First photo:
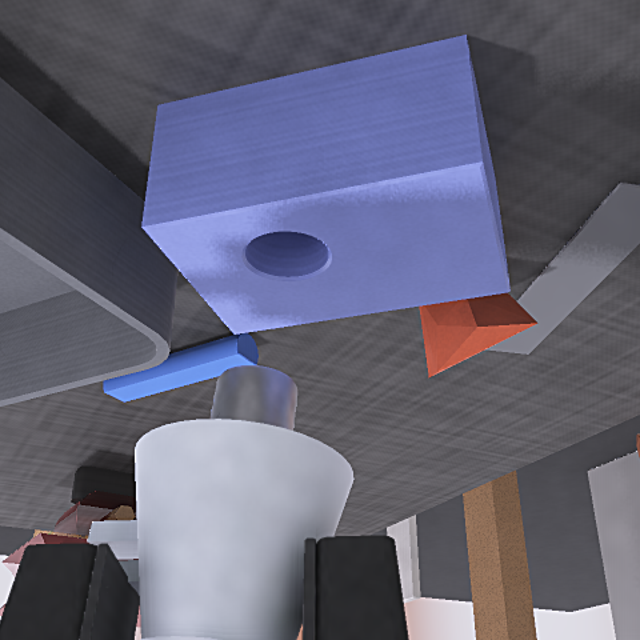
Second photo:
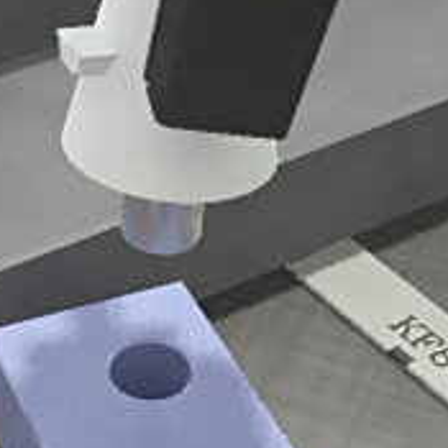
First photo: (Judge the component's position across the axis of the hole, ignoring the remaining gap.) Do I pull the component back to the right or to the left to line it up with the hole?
right
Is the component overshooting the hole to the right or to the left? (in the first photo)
left
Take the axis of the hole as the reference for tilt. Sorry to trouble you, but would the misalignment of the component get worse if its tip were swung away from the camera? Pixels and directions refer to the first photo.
Yes
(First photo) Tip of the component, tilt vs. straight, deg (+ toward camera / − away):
-4°
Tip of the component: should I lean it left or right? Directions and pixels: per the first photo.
Left.
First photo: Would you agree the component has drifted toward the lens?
Yes
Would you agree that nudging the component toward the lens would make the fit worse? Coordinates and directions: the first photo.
Yes
